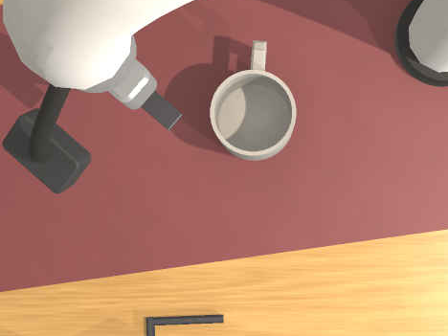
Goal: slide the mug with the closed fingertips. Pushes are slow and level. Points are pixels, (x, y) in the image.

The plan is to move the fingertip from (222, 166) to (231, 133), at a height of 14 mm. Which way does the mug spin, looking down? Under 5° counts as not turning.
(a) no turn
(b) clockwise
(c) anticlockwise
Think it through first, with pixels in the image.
In the image, it goes mostly up.
The center of mass is at (254, 111).
The push's line passes left of the center of mass.
Pushing up, left of the center of mass, turns it clockwise.
Answer: b
